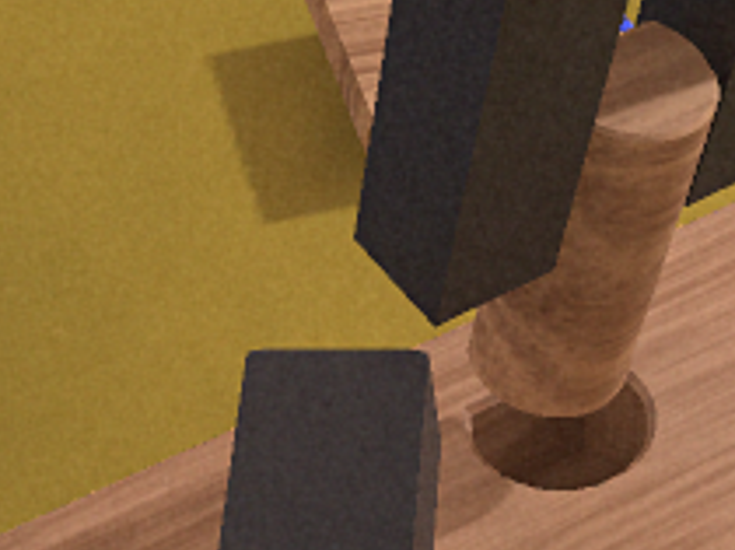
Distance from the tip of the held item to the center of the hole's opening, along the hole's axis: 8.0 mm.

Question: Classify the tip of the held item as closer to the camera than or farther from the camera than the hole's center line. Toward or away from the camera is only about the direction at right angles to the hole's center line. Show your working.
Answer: Lower end at (547, 356), hole at (559, 416)
Gap along the axis ≈ 8.0 mm
Pushed straight in, it lands at (546, 423)
Its miss has a component of 6.8 px closer to the camera
Scale that way ≈ 9.06 px/mm
Offset = 6.8 / 9.06 = 0.8 mm
=> closer

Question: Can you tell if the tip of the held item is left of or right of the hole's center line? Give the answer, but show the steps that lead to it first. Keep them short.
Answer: Lower end at (547, 356), hole at (559, 416)
Gap along the axis ≈ 8.0 mm
Pushed straight in, it lands at (546, 423)
Its miss has a component of 12.9 px left
Scale that way ≈ 12.11 px/mm
Offset = 12.9 / 12.11 = 1.1 mm
=> left

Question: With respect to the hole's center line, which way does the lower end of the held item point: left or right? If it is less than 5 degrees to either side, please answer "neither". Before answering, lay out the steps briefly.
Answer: Lower end at (547, 356)
30 mm back along its center line: (628, 72)
If it were straight, that would be at (549, 54)
The difference has a component of 78.6 px right
At about 14.67 px/mm, that's 78.6 / 14.67 = 5.4 mm
Its rear end leans asin(5.4 / 30) = 10° that way, so its lower end points left
=> left

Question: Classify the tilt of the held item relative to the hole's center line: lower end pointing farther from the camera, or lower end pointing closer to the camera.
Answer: farther

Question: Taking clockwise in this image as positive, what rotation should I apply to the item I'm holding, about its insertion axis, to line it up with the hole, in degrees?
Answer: +7°

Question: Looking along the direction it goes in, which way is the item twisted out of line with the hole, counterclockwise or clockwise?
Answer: It's twisted 7° counterclockwise out of line.

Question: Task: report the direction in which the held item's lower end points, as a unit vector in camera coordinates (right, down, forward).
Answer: [-0.20, 0.62, 0.76]
